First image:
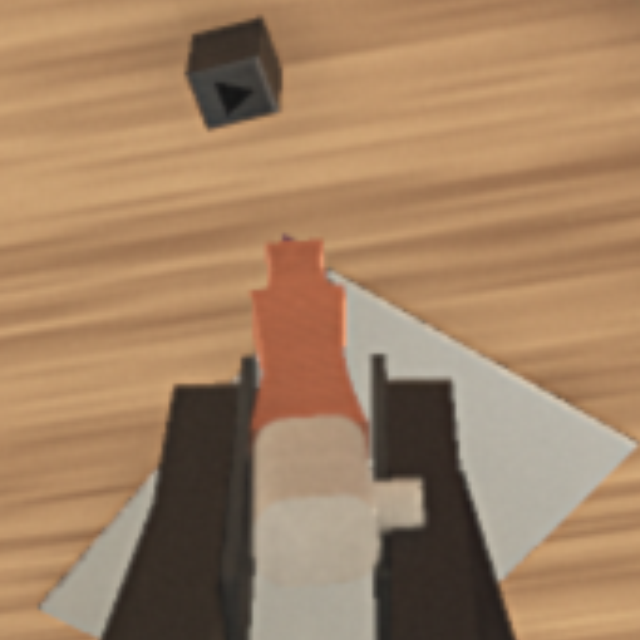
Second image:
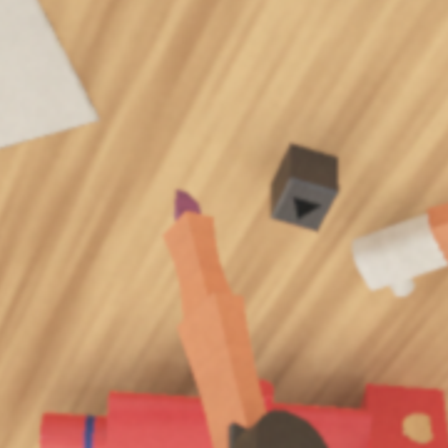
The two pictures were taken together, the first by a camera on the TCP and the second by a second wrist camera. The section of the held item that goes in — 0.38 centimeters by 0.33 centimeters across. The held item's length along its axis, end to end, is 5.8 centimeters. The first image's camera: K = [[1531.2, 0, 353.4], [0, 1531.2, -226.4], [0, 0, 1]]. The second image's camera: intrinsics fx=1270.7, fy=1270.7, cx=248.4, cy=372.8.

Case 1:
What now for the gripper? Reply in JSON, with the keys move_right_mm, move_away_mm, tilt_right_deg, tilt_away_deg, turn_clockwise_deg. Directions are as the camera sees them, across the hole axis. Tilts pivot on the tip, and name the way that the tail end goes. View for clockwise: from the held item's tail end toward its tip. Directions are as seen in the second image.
{"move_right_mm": 16.5, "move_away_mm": 4.1, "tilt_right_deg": -15, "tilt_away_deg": -15, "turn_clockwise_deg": -15}
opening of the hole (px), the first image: [232, 96]
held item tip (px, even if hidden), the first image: [294, 244]
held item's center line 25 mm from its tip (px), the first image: [301, 340]
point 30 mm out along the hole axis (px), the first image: [203, 307]
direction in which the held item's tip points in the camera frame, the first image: [-0.06, -0.02, 1.00]
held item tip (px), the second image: [179, 192]
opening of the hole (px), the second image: [304, 207]
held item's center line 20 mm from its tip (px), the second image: [212, 324]
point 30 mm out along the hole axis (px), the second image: [307, 374]
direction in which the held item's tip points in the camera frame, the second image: [-0.23, -0.87, 0.43]
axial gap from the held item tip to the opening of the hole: 3 mm
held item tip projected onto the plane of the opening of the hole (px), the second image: [180, 179]
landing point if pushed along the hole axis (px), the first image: [295, 228]
